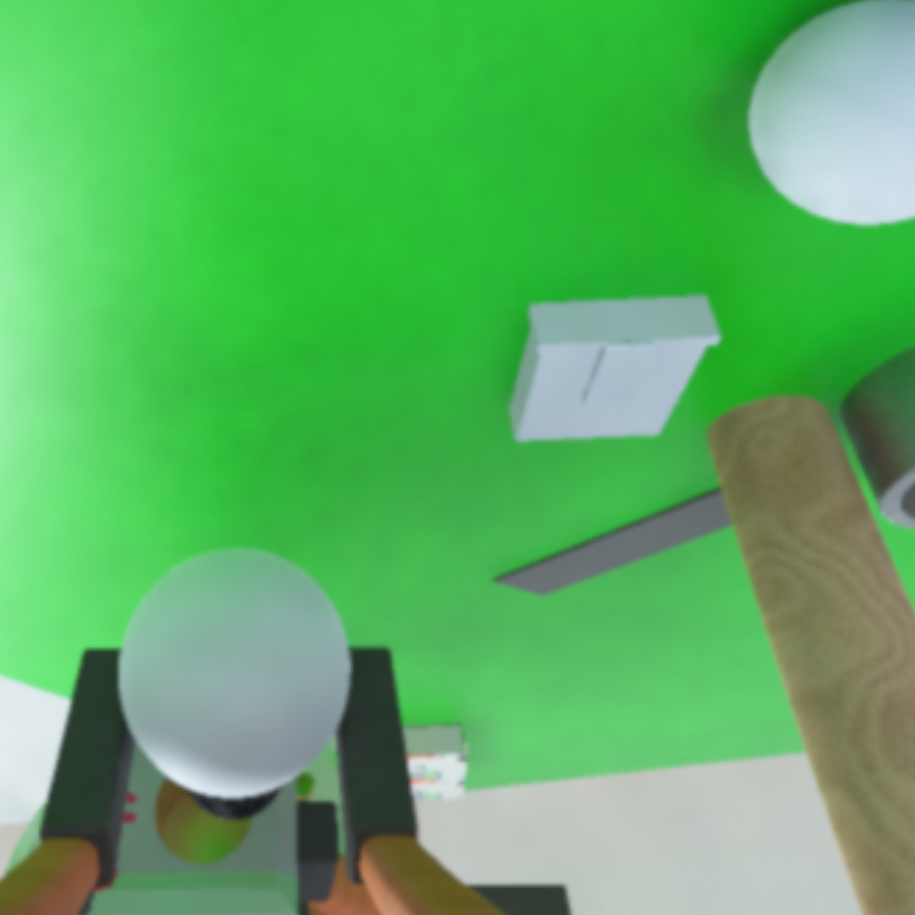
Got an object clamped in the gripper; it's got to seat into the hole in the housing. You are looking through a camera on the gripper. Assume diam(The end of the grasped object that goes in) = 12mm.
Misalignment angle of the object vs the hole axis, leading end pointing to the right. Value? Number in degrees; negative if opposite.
-1
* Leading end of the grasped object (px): (235, 767)
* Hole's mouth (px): (204, 808)
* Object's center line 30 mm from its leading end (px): (235, 646)
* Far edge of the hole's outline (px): (199, 757)
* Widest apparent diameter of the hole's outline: 109 px
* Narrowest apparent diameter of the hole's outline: 97 px
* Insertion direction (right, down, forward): [-0.02, 0.72, 0.70]
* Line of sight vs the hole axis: 17°
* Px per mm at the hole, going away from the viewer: 8.6
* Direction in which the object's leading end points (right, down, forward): [-0.04, 0.73, 0.69]
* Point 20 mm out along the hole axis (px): (195, 748)
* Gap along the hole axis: 14.0 mm
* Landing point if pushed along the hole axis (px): (237, 807)
